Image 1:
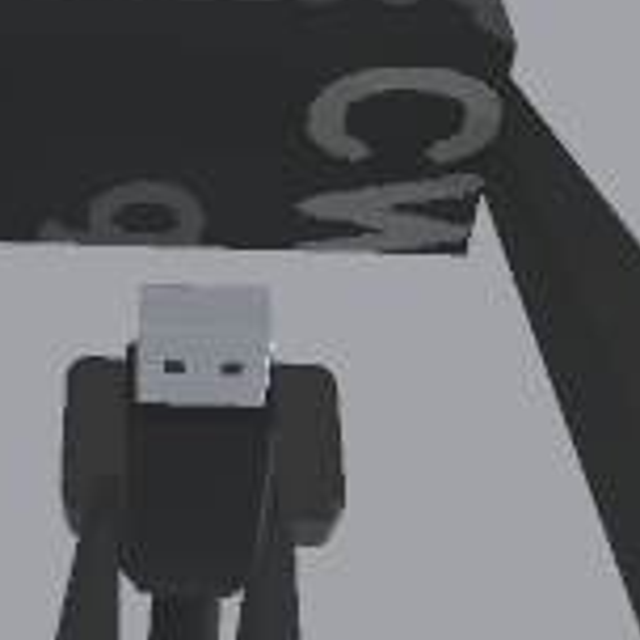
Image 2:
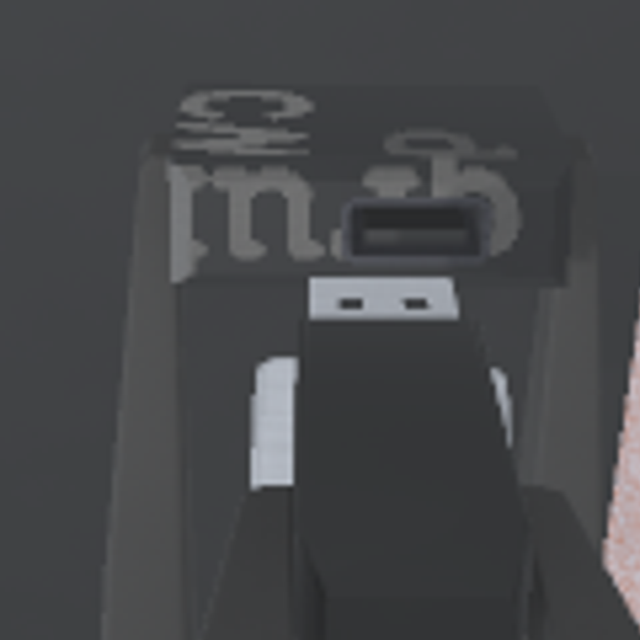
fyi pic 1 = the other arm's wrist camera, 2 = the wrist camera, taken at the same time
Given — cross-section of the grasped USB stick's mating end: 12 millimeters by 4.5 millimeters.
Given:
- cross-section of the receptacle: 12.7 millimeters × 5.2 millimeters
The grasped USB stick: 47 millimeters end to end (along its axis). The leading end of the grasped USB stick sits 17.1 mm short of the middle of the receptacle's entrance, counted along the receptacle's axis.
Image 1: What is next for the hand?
Move the grasped USB stick 4.3 mm to the left and 0.9 mm nearer to the camera. Then push it straight in.
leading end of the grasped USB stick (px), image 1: x=205, y=307
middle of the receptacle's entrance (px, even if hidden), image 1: x=162, y=189
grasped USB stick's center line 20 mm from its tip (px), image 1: x=196, y=428
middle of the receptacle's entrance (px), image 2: x=416, y=230
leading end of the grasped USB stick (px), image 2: x=379, y=300
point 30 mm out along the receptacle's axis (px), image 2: x=443, y=377
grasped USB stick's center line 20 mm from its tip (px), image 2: x=392, y=414
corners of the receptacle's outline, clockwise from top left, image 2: x=350, y=204, x=484, y=205, x=482, y=256, x=349, y=255
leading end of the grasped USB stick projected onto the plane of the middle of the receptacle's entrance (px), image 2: x=370, y=224
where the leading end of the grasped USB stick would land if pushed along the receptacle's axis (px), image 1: x=214, y=184
